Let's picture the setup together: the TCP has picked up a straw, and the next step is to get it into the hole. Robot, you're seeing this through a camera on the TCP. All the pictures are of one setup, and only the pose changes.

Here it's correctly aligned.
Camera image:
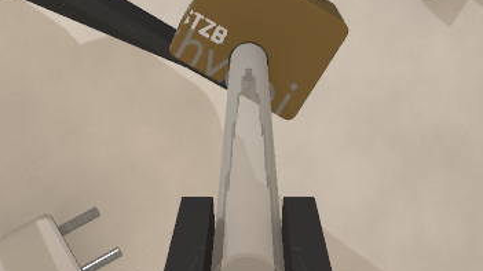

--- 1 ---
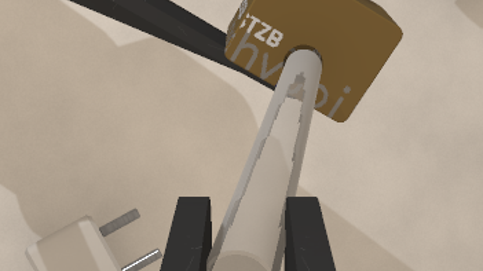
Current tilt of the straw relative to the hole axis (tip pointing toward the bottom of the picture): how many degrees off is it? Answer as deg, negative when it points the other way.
1
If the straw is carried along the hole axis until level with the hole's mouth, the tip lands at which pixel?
(302, 65)
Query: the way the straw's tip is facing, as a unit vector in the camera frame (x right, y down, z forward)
[0.15, -0.40, 0.91]

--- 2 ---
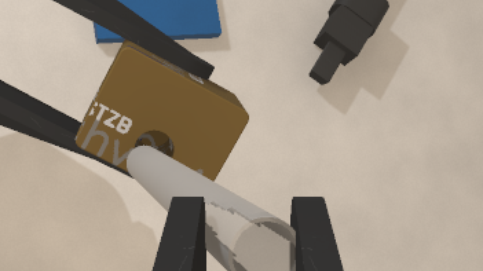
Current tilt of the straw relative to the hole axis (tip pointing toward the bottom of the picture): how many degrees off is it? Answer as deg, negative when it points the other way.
8
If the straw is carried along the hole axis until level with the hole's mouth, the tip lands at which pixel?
(144, 162)
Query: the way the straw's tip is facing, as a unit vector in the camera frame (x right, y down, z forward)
[-0.25, -0.15, 0.96]

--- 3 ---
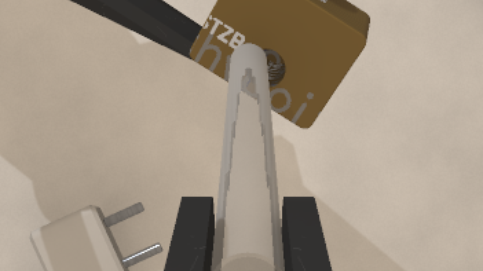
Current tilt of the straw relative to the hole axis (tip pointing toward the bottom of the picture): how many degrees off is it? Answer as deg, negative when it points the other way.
0
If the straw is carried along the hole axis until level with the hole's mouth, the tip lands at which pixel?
(249, 60)
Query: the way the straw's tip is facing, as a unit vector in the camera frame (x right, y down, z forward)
[0.01, -0.41, 0.91]

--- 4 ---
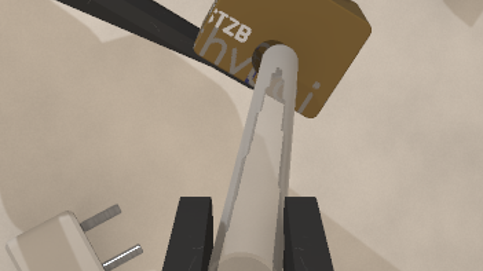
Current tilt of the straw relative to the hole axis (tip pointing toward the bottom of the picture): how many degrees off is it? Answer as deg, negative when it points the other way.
0
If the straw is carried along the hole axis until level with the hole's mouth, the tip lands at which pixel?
(279, 60)
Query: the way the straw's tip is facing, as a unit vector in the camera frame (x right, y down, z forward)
[0.09, -0.41, 0.91]

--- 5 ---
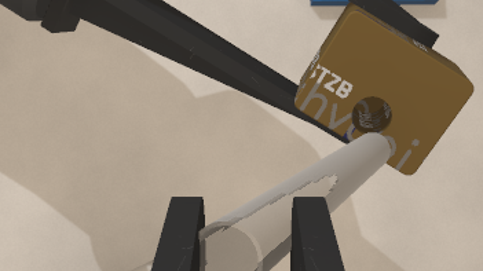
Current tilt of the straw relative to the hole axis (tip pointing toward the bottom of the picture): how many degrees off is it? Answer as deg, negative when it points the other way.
8
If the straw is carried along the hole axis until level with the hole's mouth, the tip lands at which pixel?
(371, 146)
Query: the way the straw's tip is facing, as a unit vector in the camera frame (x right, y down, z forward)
[0.32, -0.18, 0.93]

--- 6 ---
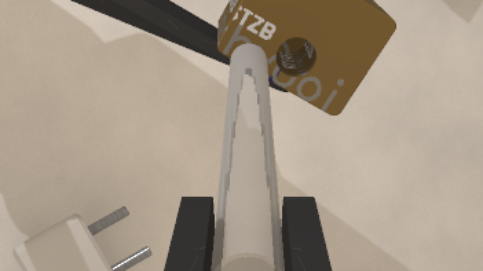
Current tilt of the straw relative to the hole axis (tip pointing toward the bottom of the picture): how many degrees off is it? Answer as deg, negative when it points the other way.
0
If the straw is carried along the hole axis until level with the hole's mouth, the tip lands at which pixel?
(248, 61)
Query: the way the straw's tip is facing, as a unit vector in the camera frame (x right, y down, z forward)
[0.01, -0.41, 0.91]

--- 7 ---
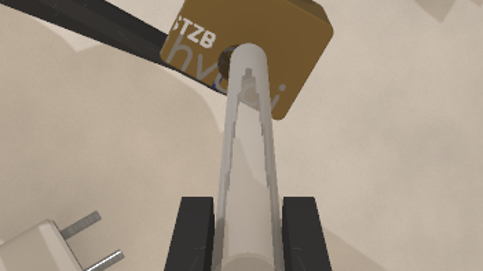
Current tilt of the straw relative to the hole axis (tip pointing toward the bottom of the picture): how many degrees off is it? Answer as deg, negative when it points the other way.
0
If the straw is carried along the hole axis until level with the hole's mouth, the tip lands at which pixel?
(248, 57)
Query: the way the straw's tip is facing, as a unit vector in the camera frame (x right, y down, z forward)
[0.01, -0.41, 0.91]
